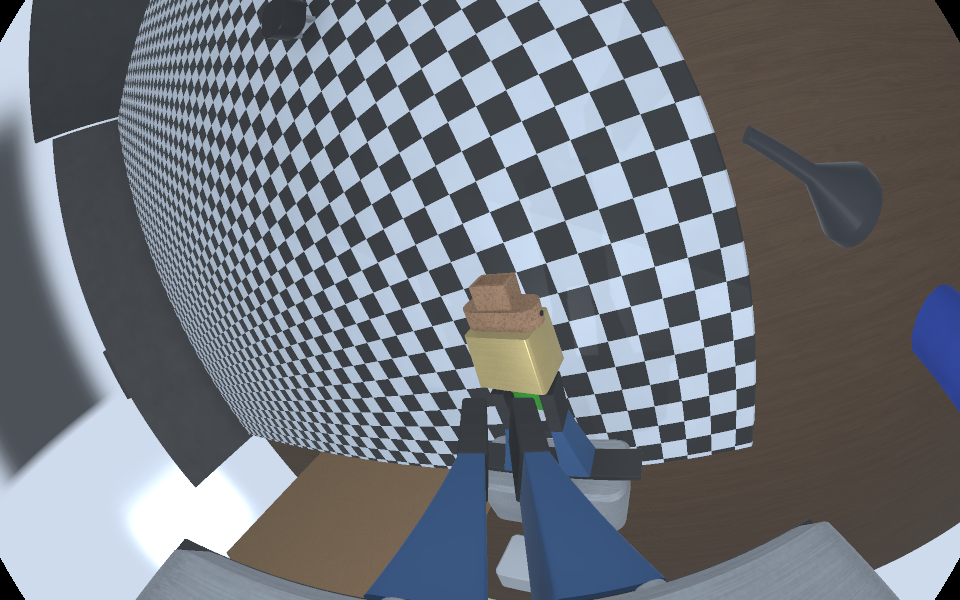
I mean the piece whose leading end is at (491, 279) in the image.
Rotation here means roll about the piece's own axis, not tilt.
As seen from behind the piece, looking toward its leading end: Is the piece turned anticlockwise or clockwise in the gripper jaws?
Anticlockwise

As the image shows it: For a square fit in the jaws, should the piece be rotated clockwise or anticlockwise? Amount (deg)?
8° anticlockwise
